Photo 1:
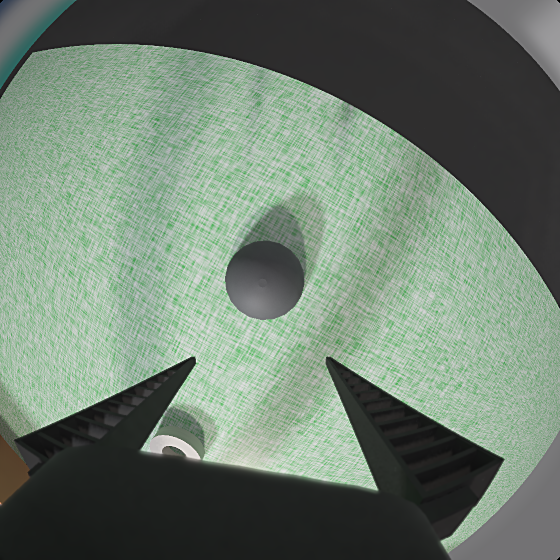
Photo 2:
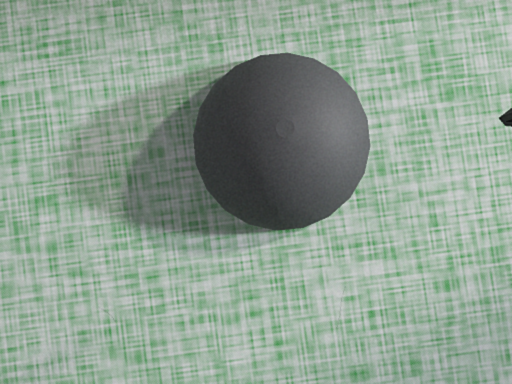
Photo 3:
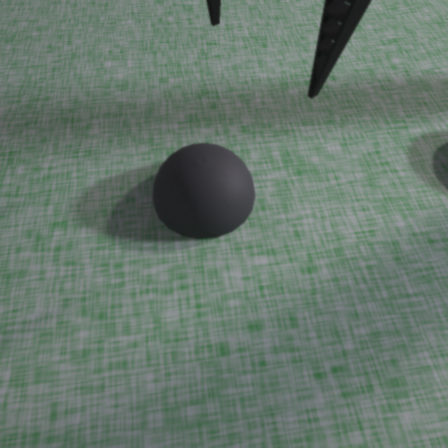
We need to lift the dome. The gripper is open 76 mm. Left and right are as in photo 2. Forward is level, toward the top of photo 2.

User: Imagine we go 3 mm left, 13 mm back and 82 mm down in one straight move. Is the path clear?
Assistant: Yes
